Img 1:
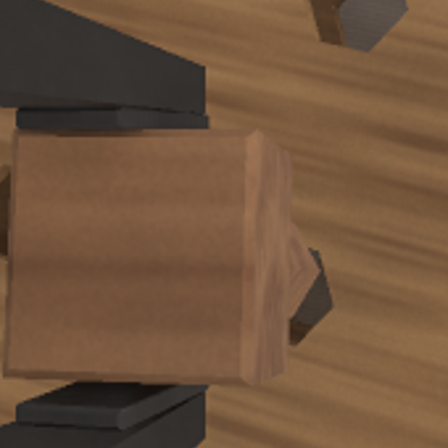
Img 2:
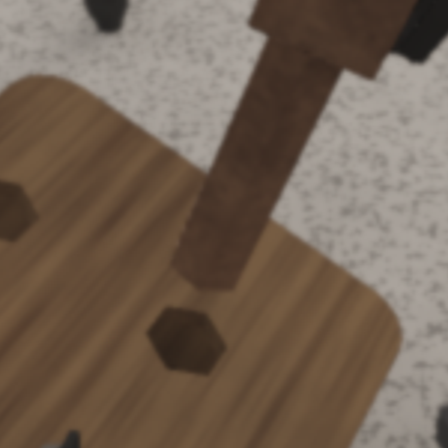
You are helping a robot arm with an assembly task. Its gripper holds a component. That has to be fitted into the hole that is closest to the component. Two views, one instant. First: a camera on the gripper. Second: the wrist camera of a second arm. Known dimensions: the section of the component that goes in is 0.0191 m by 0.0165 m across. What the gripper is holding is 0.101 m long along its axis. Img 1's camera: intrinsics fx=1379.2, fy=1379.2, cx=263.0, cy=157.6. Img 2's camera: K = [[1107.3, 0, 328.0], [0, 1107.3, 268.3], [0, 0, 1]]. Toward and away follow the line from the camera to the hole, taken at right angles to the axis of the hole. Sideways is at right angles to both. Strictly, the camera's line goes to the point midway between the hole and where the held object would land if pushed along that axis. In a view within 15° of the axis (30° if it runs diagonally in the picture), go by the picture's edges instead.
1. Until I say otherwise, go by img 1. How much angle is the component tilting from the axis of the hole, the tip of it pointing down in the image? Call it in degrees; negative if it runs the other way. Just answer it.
2.0
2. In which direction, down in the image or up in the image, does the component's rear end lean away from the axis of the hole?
up
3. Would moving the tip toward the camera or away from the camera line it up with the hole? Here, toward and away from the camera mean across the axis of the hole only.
away
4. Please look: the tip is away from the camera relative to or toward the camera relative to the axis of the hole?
toward
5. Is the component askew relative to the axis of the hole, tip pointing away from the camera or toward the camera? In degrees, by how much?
8.5 deg away
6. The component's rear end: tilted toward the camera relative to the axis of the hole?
yes
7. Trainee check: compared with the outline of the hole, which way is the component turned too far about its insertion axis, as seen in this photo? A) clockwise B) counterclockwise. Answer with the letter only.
B
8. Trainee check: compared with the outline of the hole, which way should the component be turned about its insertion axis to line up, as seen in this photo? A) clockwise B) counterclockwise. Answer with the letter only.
A
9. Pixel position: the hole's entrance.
(280, 291)
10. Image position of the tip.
(266, 269)
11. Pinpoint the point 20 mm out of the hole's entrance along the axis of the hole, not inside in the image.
(250, 297)
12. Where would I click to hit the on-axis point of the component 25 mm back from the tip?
(243, 267)
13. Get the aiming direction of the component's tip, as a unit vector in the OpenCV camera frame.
[0.15, 0.10, 0.98]
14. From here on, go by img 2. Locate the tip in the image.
(205, 265)
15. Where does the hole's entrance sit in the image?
(187, 340)
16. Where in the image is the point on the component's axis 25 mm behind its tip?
(241, 189)
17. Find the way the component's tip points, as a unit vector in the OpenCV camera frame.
[-0.39, 0.69, 0.61]
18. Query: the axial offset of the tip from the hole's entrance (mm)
24.3
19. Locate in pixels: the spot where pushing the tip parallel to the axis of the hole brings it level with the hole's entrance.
(172, 319)
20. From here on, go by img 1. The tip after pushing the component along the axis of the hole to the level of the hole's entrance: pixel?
(301, 264)
